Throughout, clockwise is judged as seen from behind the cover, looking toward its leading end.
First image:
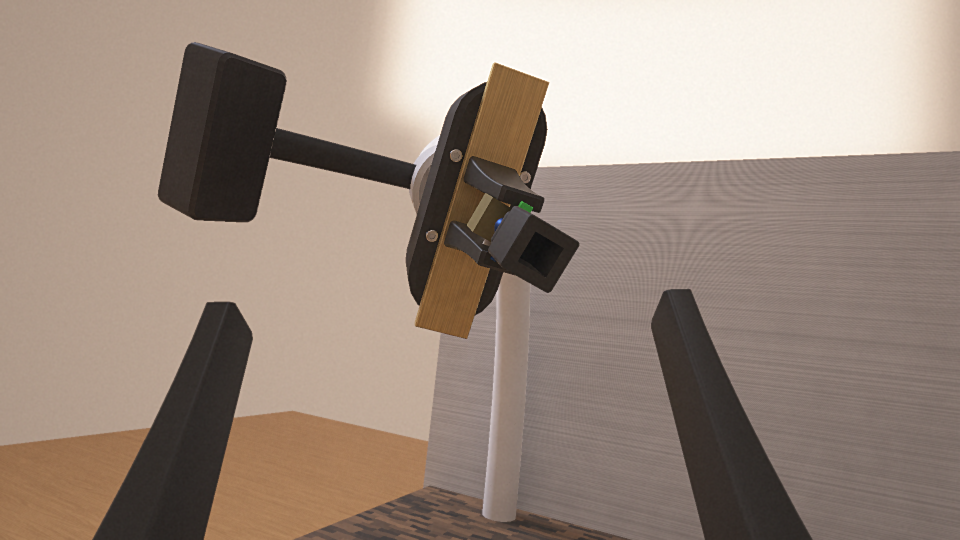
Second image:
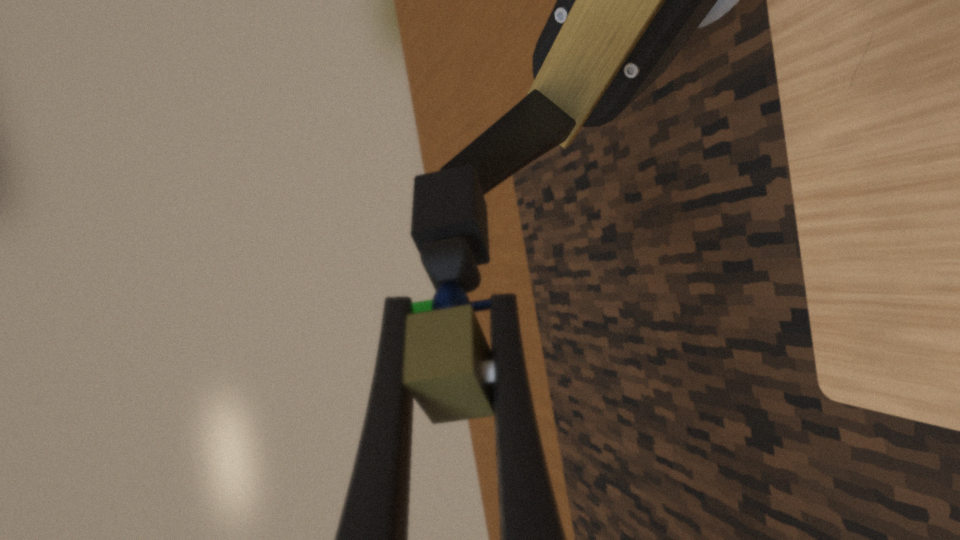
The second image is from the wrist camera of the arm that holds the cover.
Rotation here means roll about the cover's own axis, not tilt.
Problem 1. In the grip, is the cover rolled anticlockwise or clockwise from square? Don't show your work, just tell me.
Anticlockwise
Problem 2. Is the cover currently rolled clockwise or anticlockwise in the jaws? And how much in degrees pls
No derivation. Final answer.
Anticlockwise, 13 degrees
